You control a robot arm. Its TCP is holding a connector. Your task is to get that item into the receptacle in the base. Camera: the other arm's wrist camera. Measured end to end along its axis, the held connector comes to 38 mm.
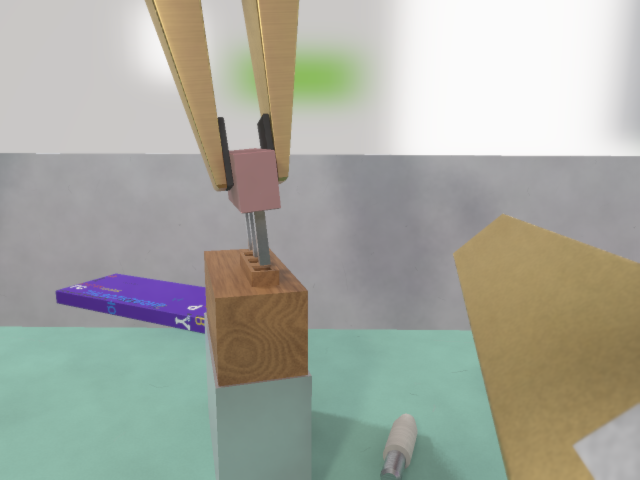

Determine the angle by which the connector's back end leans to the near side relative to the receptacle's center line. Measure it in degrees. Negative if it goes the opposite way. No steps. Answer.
+2
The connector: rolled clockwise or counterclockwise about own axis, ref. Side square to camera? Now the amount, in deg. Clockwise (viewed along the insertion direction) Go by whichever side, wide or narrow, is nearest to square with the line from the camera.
Counterclockwise, 8°
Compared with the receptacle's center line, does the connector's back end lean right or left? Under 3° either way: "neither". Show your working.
Bottom at [258, 255]
30 mm back along its center line: [249, 174]
If it were straight, that would be at [257, 173]
The difference has a component of 8.2 px left
At about 2.84 px/mm, that's 8.2 / 2.84 = 2.9 mm
Its back end leans asin(2.9 / 30) = 6° that way, so its bottom points right
Answer: Left
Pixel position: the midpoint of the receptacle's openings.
[258, 260]
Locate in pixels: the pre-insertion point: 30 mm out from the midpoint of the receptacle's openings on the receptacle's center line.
[256, 179]
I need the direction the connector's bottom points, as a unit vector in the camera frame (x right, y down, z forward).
[0.09, 0.97, 0.23]
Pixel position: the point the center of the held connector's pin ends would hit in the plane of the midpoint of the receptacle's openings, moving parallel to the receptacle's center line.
[258, 261]
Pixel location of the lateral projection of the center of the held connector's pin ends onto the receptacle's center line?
[257, 254]
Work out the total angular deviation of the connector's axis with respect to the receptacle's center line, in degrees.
6°
